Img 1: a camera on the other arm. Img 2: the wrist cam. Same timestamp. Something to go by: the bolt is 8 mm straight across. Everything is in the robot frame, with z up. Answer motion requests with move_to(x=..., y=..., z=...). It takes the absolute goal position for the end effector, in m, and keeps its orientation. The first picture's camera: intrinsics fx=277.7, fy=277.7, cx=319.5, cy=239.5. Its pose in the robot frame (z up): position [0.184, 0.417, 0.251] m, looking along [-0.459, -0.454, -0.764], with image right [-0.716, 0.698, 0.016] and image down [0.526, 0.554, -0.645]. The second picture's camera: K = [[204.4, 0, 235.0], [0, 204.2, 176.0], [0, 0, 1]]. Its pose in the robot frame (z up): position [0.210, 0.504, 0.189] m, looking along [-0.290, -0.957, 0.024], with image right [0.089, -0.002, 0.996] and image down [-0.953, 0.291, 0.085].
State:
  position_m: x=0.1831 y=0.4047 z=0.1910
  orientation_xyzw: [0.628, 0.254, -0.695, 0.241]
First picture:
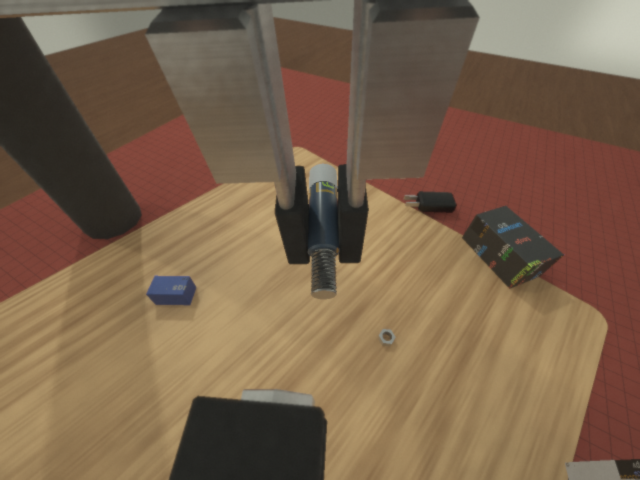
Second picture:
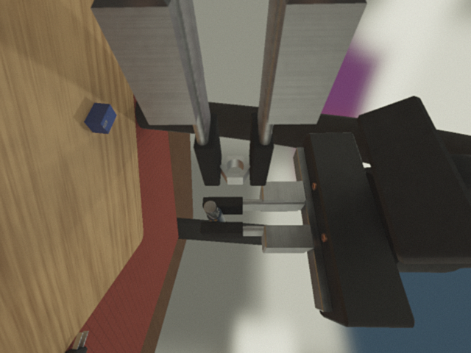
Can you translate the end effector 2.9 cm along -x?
move_to(x=0.1541, y=0.4047, z=0.1910)

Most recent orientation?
[0.628, 0.254, -0.695, 0.241]
